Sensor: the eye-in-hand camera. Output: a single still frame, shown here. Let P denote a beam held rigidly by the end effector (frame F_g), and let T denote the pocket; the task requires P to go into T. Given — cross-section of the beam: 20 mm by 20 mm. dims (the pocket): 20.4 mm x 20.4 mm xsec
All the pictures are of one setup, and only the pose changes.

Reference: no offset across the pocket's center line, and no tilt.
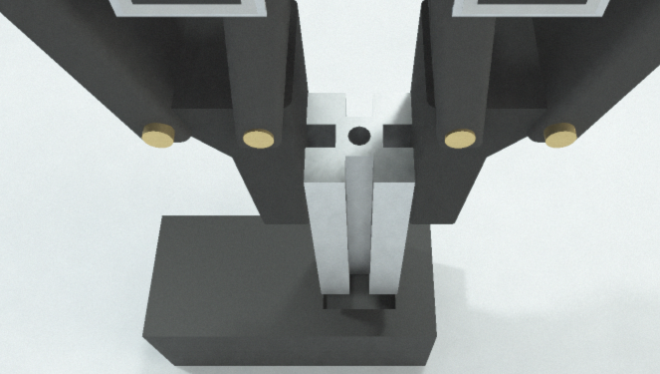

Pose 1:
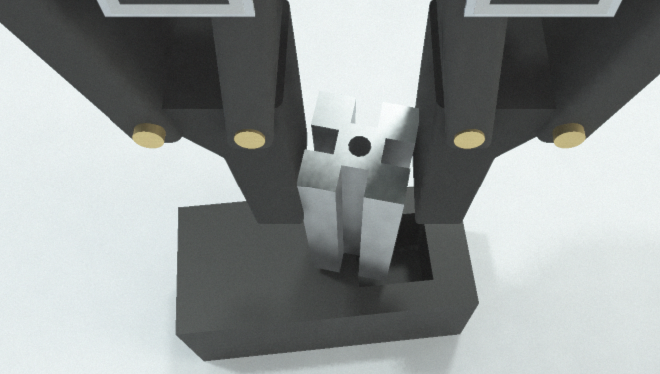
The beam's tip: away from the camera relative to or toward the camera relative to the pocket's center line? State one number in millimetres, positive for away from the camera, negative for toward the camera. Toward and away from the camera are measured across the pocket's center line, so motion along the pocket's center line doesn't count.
+0.5
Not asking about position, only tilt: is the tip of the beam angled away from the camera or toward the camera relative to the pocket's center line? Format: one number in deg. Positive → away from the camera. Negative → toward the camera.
+5.3
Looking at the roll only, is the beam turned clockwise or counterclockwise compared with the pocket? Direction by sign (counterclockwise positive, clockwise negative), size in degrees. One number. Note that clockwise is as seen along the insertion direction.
-16.7
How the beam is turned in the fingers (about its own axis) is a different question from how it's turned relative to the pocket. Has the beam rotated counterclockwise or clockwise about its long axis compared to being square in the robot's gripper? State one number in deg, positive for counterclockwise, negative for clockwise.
-10.7
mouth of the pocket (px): (391,249)
